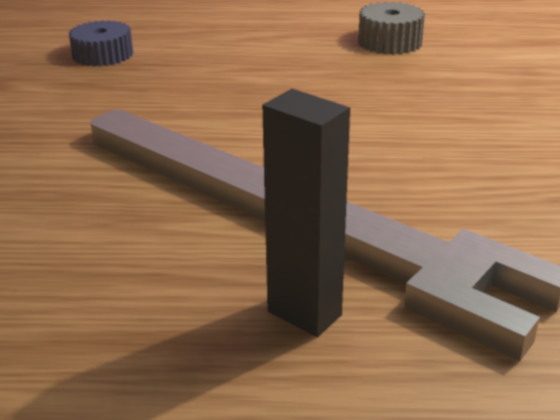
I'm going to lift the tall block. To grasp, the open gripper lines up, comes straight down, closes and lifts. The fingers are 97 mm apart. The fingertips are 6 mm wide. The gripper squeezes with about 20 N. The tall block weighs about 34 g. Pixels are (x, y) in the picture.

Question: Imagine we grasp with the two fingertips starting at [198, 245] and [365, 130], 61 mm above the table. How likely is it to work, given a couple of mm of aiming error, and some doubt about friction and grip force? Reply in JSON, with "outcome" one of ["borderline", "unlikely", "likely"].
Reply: {"outcome": "likely"}
